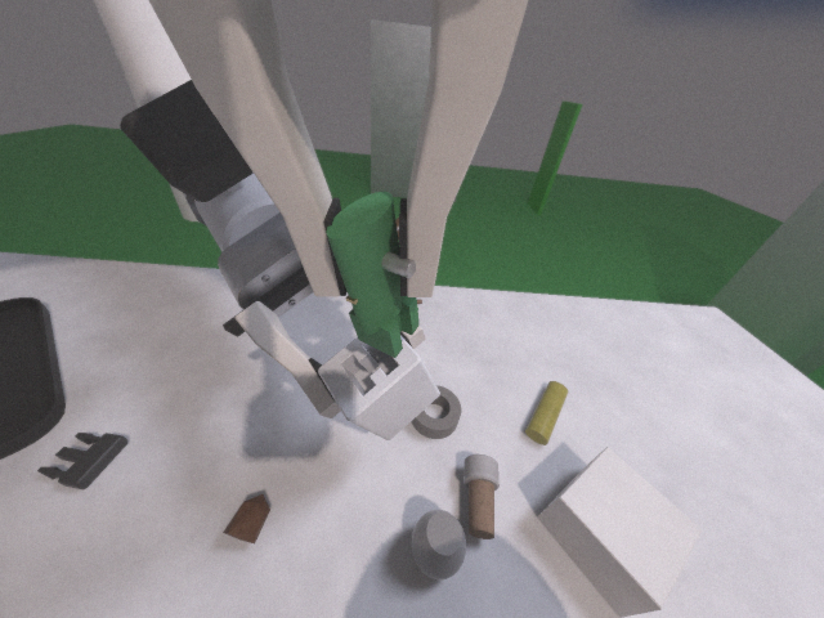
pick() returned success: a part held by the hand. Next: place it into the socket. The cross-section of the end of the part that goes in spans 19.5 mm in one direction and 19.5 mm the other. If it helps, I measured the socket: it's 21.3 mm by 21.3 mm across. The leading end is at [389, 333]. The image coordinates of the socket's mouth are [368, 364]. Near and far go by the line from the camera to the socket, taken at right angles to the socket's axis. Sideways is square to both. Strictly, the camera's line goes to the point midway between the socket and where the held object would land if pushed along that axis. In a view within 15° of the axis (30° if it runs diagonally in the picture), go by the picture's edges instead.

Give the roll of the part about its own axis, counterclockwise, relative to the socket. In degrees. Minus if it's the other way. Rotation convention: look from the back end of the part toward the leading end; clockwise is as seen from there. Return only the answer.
21.9
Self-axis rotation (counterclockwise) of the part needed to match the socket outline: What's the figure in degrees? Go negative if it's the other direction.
-21.9
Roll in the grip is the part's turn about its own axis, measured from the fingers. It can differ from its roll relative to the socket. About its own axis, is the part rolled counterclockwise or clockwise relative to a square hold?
Clockwise
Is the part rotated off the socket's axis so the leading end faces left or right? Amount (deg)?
Left, 12.2°
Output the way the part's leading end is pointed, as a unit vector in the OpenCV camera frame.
[0.08, 0.65, 0.76]
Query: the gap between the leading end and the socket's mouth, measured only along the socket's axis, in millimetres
12.8 mm
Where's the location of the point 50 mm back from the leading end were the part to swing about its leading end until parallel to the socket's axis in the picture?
[340, 259]
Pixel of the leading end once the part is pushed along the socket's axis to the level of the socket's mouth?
[397, 345]
